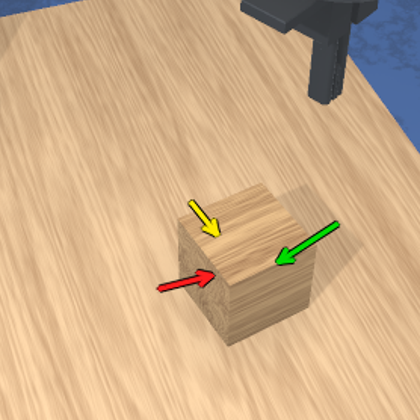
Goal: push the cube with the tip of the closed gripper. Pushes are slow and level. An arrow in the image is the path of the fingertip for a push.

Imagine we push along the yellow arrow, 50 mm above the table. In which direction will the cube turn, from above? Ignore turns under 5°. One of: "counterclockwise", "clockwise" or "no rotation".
counterclockwise
